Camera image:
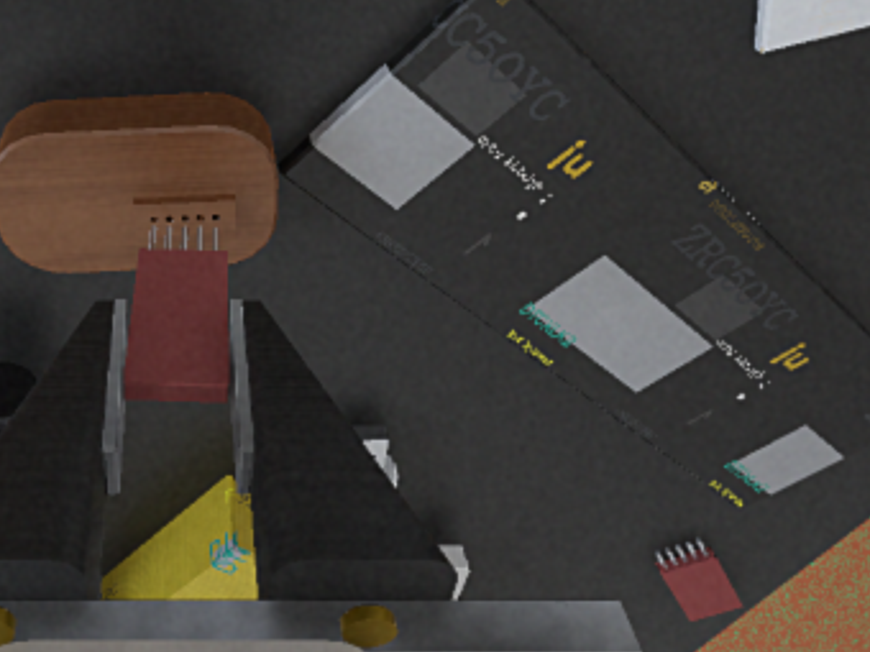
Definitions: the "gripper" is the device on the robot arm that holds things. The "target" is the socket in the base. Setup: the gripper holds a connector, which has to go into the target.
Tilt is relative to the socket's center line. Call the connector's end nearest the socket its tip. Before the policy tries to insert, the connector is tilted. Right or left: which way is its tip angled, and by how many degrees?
Right, 2 degrees
